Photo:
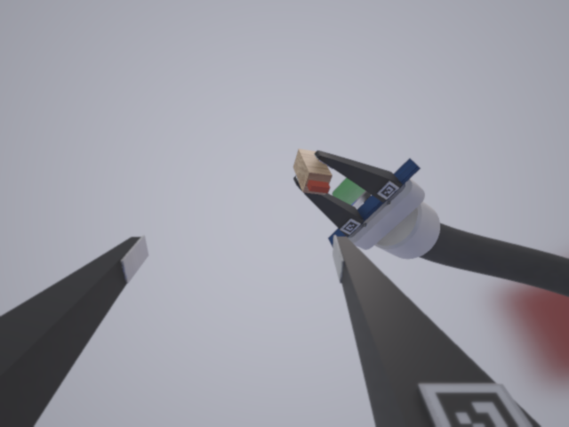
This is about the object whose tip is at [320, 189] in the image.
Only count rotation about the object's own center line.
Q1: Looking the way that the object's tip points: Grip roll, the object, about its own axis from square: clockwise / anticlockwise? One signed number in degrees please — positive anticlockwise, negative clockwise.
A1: -24
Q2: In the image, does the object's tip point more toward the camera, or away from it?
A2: Toward
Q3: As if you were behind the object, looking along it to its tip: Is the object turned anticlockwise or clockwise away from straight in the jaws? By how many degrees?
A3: Clockwise, 24°
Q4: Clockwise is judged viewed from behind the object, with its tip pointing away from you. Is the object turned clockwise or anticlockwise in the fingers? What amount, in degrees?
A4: Clockwise, 24°
